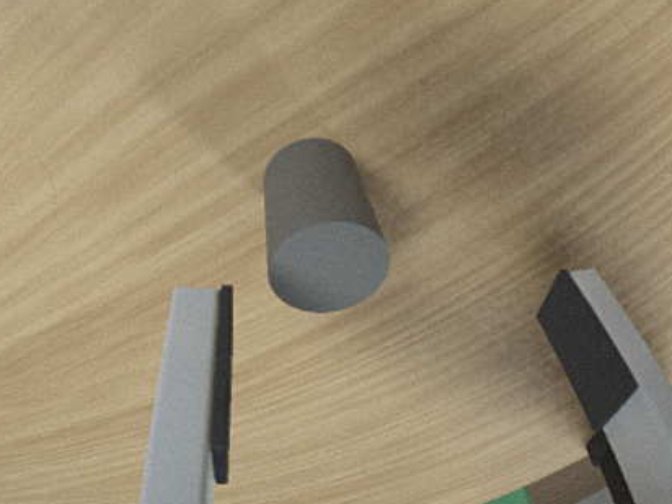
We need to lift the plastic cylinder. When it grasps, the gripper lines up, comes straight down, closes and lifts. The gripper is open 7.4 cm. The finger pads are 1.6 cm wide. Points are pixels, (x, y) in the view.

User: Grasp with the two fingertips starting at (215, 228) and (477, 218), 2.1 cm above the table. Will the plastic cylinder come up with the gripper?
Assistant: Yes.
